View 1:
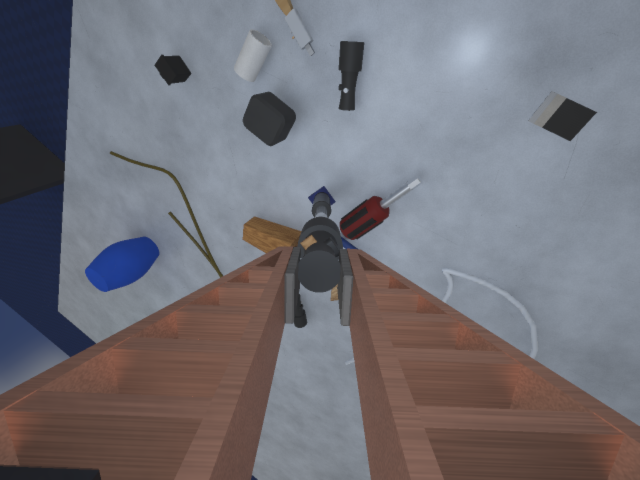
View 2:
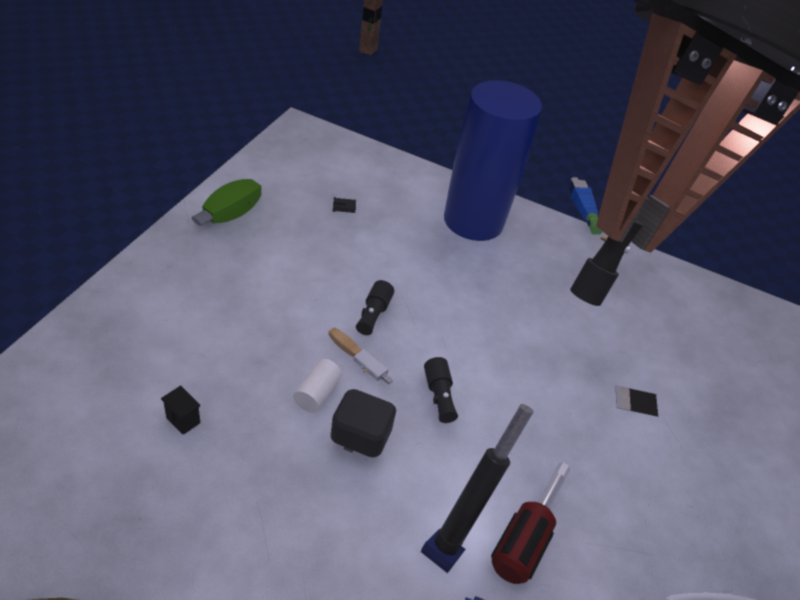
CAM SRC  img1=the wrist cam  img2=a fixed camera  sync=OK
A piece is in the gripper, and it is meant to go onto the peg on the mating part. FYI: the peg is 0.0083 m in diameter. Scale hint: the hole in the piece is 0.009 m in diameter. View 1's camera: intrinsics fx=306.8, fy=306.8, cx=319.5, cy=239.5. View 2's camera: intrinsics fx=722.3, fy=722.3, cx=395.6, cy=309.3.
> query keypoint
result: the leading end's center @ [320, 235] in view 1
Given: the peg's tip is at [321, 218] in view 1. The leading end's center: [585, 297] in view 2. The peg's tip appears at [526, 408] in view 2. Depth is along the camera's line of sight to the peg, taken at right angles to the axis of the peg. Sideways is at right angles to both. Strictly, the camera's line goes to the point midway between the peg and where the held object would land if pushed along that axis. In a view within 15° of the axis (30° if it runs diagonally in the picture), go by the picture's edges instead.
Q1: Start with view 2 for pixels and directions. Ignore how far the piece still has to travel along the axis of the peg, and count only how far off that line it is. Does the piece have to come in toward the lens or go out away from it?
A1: in
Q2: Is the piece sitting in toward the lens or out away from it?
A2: out
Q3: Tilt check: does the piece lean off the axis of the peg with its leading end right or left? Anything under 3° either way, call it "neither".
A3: neither
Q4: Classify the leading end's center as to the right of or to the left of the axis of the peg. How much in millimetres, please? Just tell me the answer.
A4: 3.2 mm left
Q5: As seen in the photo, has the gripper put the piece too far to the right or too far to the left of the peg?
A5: It has put it too far to the left.
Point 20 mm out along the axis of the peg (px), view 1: [320, 224]
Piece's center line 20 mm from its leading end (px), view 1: [320, 248]
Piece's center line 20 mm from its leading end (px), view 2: [604, 263]
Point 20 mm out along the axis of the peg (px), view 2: [544, 379]
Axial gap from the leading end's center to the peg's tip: 68.9 mm
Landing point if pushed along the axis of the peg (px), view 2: [522, 403]
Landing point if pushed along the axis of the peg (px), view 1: [321, 211]
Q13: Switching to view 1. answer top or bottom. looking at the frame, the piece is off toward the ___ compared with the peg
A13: top
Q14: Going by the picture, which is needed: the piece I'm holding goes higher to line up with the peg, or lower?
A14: lower
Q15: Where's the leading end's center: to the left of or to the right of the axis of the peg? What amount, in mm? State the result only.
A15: 0.2 mm right
